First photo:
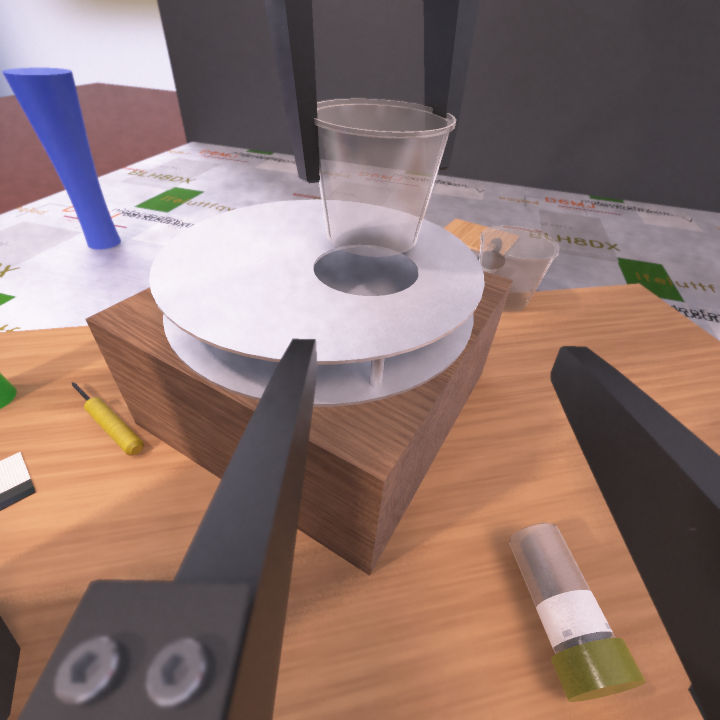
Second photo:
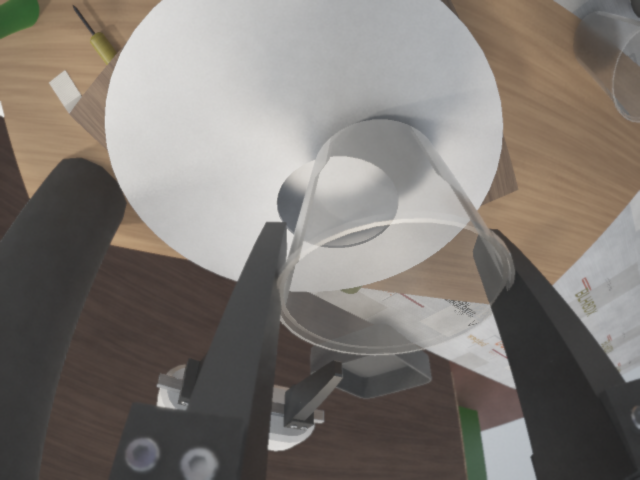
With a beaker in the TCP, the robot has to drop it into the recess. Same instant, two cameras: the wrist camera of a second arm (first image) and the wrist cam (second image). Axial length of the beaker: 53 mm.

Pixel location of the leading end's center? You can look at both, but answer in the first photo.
(371, 235)
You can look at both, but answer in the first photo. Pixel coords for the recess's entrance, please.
(366, 267)
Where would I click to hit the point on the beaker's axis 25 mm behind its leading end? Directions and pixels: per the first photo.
(375, 183)
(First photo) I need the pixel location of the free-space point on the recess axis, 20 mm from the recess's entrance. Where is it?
(368, 226)
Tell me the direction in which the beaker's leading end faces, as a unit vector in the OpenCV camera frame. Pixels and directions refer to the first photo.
[-0.05, 0.74, 0.67]
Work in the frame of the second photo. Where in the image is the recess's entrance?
(337, 207)
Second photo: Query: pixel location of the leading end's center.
(376, 175)
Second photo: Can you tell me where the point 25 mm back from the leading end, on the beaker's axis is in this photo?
(385, 225)
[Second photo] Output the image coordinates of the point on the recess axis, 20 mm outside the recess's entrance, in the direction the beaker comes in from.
(339, 244)
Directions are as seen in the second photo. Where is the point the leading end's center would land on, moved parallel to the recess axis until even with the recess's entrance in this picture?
(375, 166)
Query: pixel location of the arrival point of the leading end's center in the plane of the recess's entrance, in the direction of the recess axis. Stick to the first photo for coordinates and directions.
(371, 245)
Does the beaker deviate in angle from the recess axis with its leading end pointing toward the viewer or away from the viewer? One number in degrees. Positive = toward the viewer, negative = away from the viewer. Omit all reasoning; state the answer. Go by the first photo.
-1
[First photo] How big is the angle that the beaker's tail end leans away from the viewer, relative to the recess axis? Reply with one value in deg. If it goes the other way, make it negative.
-1
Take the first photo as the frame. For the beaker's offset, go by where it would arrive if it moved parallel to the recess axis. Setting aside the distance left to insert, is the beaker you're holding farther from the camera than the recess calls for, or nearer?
Farther
